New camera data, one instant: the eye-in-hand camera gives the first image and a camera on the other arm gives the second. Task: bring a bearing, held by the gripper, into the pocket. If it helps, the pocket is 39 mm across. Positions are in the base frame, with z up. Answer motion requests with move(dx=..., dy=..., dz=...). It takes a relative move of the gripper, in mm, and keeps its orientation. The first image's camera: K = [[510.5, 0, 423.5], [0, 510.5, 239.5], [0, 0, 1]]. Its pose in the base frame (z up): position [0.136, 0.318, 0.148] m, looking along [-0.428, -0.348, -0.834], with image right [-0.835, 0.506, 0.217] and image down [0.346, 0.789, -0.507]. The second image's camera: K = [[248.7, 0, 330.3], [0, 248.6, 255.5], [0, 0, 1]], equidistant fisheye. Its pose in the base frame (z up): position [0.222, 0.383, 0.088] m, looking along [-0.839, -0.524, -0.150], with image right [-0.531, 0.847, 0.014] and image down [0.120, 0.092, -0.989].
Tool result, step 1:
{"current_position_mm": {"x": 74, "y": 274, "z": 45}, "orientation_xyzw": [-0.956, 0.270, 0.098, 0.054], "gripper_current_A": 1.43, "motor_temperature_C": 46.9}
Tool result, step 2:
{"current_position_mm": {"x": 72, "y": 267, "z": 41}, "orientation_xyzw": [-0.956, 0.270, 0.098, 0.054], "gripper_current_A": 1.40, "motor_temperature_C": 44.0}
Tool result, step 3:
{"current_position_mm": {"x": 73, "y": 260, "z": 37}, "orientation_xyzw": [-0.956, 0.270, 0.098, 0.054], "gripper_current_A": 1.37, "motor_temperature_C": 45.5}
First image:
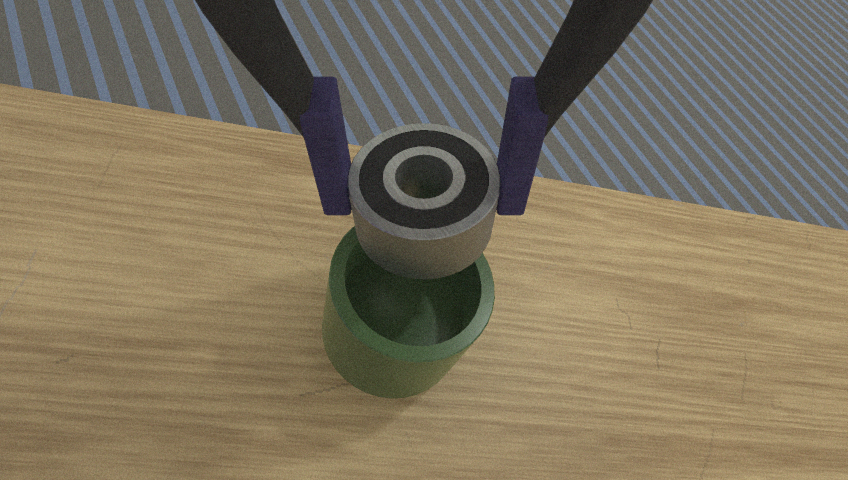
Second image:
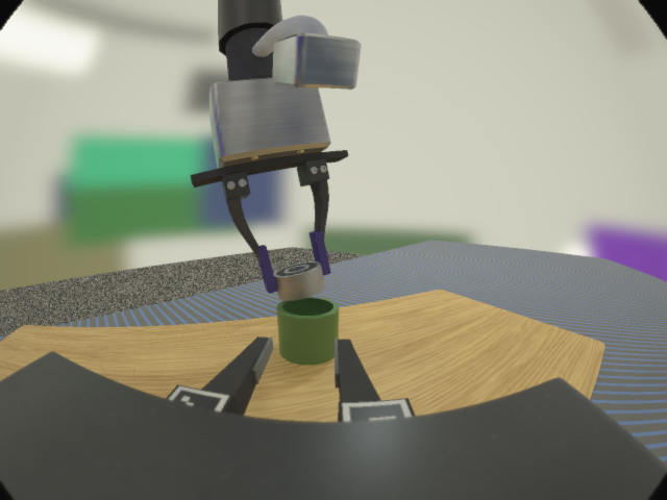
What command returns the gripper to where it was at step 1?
move(dx=1, dy=14, dz=8)
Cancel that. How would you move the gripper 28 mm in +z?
move(dx=0, dy=0, dz=28)
